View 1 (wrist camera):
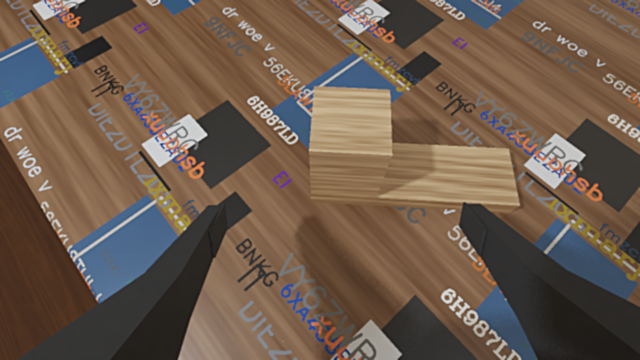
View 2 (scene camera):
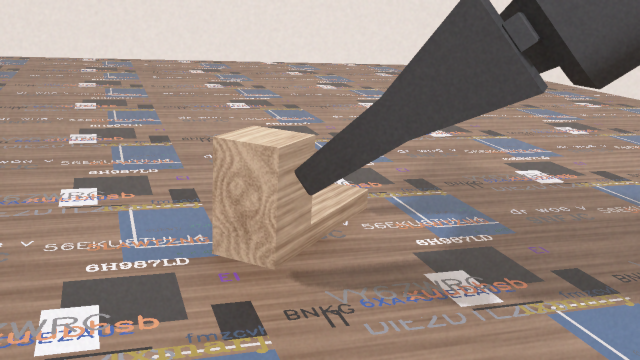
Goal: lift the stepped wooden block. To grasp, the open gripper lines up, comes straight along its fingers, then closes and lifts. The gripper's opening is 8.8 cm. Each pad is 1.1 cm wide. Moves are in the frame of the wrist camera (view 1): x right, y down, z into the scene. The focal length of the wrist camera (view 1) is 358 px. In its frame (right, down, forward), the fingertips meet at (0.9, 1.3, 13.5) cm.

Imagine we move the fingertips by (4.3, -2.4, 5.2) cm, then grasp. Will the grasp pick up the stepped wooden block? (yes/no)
no

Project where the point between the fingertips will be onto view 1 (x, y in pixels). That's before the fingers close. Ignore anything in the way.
(419, 158)
